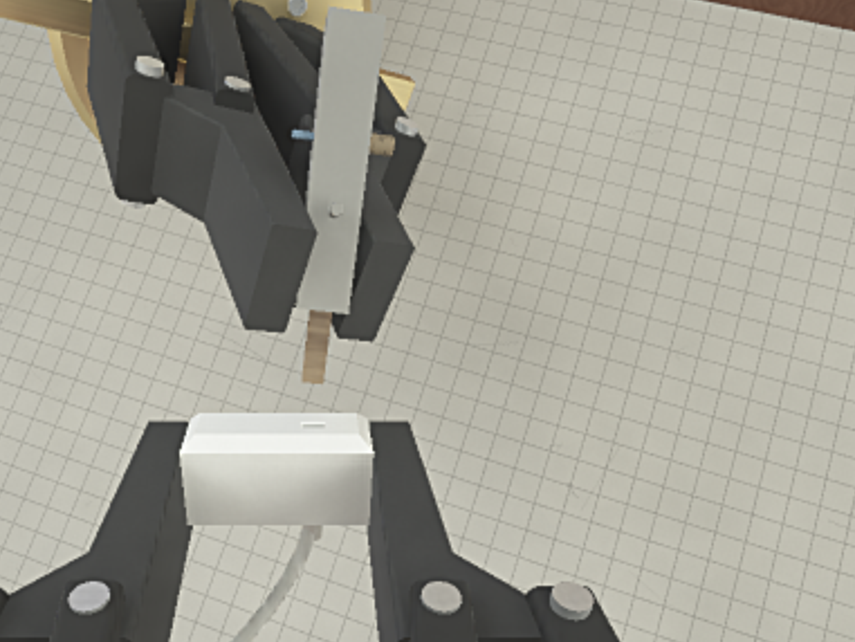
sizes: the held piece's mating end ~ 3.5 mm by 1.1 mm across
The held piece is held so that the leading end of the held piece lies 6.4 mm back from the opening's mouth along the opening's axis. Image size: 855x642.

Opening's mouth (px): (313, 425)
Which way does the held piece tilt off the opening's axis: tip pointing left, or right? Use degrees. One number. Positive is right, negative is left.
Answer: -6
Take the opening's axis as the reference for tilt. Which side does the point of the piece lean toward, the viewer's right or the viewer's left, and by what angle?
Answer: The viewer's left, 6°
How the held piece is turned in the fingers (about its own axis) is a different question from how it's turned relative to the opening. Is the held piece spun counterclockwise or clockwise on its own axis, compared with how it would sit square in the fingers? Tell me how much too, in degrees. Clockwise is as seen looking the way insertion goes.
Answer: Unclear from this view: probably between 45° clockwise and 2° counterclockwise. I'd look again from closer, or from another side.
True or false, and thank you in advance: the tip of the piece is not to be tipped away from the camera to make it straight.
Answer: False
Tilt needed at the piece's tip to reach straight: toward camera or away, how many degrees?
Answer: Away, 17°
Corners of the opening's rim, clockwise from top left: (301, 423), (324, 423), (324, 427), (301, 427)
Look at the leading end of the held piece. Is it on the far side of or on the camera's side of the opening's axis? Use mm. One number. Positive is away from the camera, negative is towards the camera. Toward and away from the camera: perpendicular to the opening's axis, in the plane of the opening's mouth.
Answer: 2.3
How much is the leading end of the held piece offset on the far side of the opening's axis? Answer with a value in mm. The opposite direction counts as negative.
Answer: 2.3
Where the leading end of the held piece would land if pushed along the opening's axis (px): (312, 418)
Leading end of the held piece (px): (312, 383)
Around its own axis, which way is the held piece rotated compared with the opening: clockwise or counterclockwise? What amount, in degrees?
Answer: Hard to tell from this view: probably between 25° clockwise and 23° counterclockwise. I'd look again from closer, or from another side.
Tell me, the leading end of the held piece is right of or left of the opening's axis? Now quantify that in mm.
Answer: Left, 0.2 mm
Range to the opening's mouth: 10.9 cm
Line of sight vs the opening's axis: 63°
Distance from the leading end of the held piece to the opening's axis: 2.3 mm
